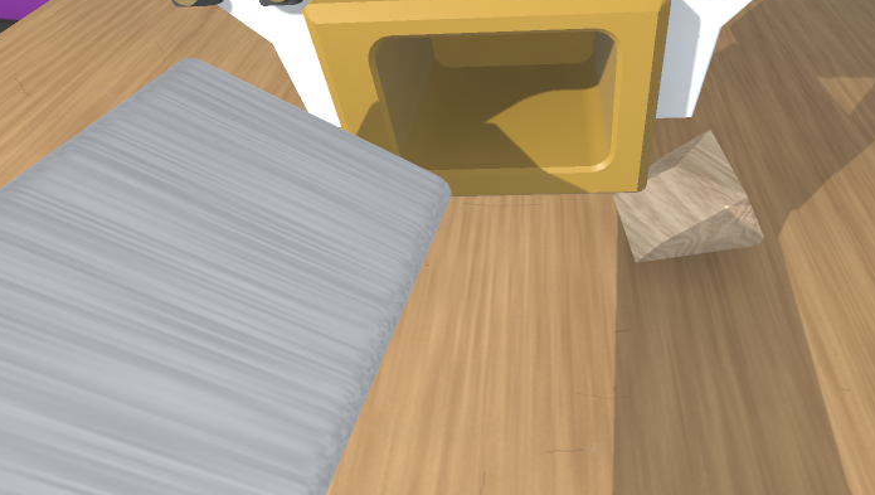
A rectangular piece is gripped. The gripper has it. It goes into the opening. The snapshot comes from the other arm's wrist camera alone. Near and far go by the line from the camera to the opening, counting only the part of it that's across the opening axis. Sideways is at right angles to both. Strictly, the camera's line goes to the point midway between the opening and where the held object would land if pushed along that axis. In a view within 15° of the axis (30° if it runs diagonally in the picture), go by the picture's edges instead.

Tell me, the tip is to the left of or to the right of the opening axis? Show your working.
Tip at (308, 182), opening at (499, 110)
Gap along the axis ≈ 19.5 mm
Pushed straight in, it lands at (346, 110)
Its miss has a component of 146.0 px to the left
Scale that way ≈ 5.96 px/mm
Offset = 146.0 / 5.96 = 24.5 mm
Answer: left
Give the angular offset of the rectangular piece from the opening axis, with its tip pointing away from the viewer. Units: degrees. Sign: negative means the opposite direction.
-4
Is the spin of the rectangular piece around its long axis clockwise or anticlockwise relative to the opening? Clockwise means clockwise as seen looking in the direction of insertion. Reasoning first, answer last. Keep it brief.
Across its tip, its midline runs from (176, 121) to (428, 237)
Matched to the opening, that would run from (193, 173) to (433, 192)
So it's rolled about 30° clockwise
Answer: clockwise
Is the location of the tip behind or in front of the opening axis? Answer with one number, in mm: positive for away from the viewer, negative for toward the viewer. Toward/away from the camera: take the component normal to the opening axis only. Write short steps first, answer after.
Tip at (308, 182), opening at (499, 110)
Gap along the axis ≈ 19.5 mm
Pushed straight in, it lands at (346, 110)
Its miss has a component of 48.9 px away from the viewer
Scale that way ≈ 4.8 px/mm
Offset = 48.9 / 4.8 = 10.2 mm
Answer: +10.2
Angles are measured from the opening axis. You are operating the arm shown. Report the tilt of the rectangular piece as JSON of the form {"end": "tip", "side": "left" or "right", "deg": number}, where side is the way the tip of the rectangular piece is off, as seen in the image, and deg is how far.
{"end": "tip", "side": "right", "deg": 8}
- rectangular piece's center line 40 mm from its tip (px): (91, 472)
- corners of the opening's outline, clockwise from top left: (368, 41), (619, 32), (609, 168), (403, 173)
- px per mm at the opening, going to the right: 5.8
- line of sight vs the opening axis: 32 deg
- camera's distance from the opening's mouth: 9.1 cm
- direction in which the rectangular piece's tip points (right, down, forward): [0.17, -0.66, 0.74]
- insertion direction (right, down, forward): [0.02, -0.66, 0.75]
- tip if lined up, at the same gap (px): (491, 183)
